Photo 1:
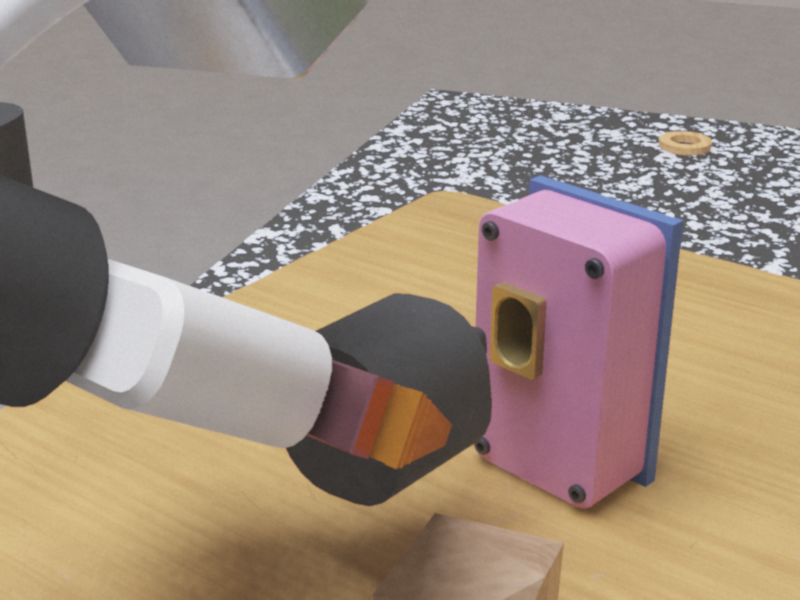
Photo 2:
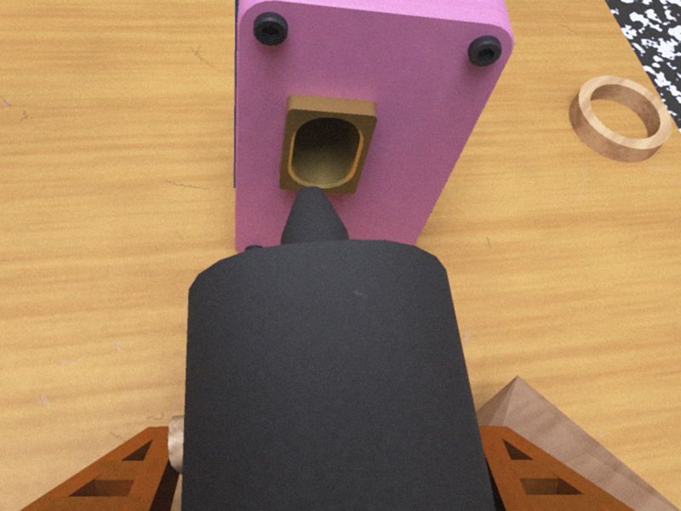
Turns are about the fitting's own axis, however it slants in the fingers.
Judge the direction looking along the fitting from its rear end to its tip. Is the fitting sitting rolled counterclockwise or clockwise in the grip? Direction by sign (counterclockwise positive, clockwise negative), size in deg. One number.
0
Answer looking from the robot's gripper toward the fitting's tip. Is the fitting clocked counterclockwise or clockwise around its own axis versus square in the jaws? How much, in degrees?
0°
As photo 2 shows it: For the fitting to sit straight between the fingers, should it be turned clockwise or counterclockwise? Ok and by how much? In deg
0°
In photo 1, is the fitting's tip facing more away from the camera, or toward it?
Away
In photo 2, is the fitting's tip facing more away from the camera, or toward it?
Away
